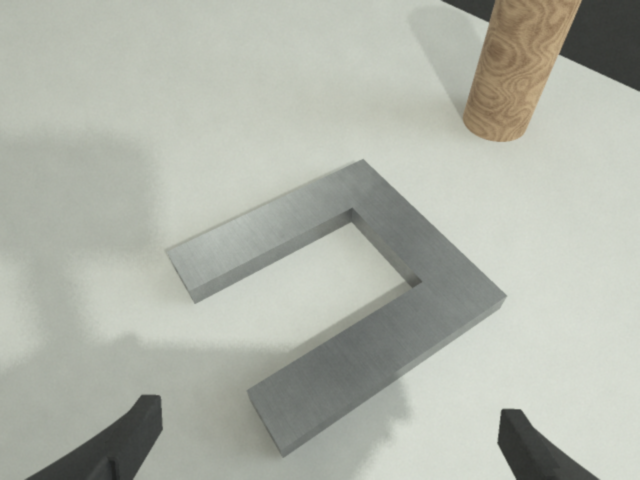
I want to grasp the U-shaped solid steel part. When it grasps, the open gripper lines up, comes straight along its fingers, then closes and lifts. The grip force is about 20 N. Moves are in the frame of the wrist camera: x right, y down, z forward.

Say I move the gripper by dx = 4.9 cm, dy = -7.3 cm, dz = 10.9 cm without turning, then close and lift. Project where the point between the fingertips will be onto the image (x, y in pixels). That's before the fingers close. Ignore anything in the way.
(422, 189)

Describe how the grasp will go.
The fingers miss it, and close on air.

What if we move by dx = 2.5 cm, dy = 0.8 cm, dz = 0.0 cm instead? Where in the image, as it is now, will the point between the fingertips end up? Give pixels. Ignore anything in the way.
(421, 449)
